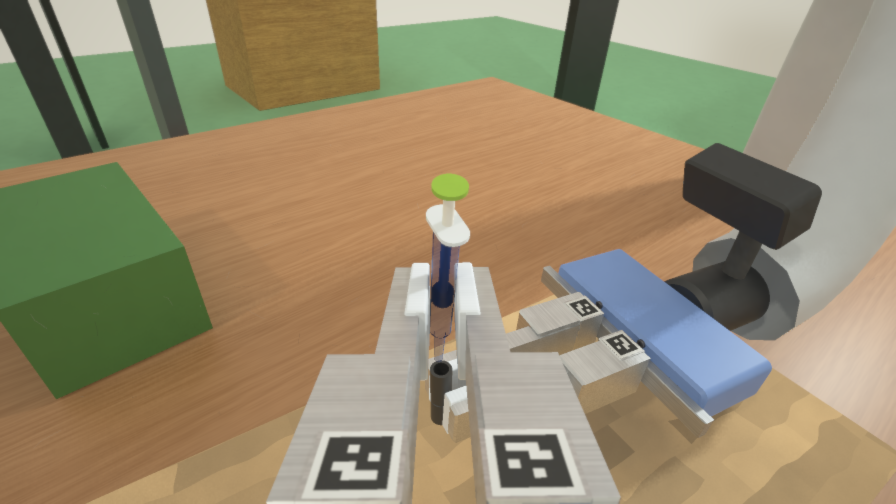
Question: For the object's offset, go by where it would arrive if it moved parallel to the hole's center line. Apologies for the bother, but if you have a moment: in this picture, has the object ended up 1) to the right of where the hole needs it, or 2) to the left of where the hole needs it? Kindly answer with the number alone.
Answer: 2
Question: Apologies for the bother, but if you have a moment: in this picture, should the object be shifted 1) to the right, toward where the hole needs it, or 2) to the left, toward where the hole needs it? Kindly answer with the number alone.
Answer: 1
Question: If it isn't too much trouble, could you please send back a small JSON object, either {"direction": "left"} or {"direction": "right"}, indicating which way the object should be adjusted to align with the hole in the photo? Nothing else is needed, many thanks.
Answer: {"direction": "right"}
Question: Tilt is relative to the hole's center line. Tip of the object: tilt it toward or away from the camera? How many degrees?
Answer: Toward, 10°
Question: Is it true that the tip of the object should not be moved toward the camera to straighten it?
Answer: No
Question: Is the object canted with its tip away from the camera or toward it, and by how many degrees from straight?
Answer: Tip away from the camera, 10°
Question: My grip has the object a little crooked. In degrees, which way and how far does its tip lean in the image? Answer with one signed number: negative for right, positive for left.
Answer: 2°
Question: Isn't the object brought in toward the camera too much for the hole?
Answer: Yes
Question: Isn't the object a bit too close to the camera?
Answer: Yes
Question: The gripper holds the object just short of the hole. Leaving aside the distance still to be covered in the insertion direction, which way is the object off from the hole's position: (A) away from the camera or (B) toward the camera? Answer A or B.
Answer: B
